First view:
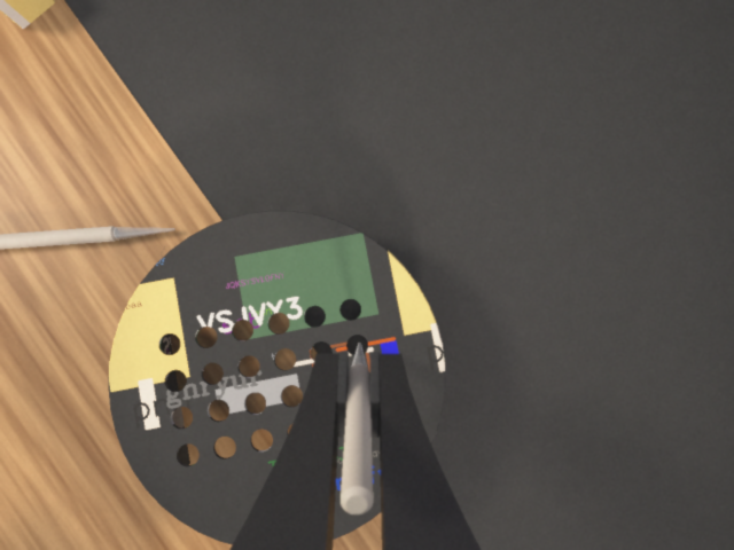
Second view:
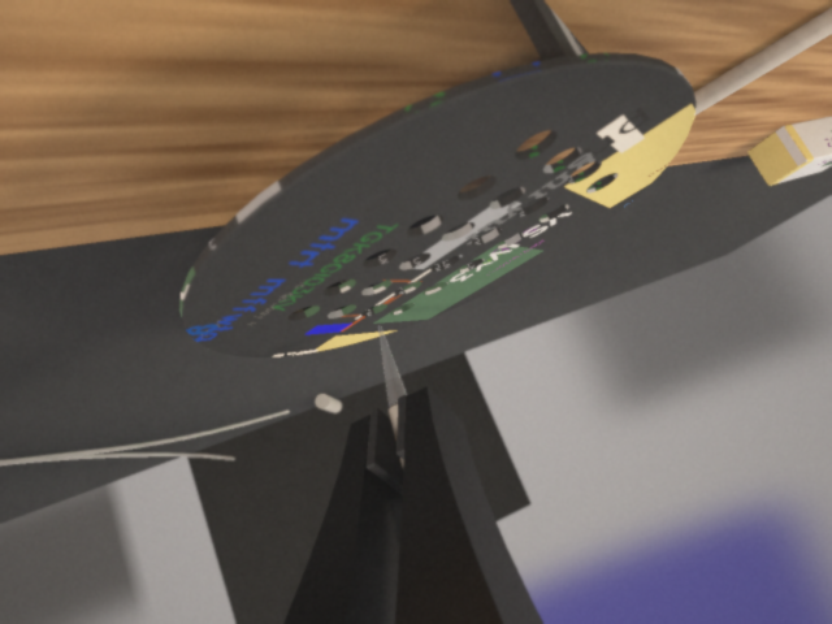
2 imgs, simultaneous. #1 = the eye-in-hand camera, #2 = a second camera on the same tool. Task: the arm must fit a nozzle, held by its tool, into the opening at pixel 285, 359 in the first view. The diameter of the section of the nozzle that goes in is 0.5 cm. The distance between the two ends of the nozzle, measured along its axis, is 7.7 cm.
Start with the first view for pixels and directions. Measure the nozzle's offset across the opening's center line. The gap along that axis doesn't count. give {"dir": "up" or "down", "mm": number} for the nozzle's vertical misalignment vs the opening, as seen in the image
{"dir": "up", "mm": 5.6}
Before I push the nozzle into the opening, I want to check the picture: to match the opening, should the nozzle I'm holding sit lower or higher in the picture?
lower
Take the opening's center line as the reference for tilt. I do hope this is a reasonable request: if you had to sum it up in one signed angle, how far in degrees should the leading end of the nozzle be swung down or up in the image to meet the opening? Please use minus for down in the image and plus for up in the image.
-16°
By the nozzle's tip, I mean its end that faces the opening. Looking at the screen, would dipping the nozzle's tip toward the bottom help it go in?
Yes
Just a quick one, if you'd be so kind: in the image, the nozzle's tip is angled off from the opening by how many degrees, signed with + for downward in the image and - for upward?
-16°
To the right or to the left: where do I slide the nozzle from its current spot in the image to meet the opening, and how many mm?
To the left, 25.1 mm
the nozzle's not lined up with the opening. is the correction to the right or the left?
to the left
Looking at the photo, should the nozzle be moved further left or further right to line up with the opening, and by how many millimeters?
Further left, 25.1 mm
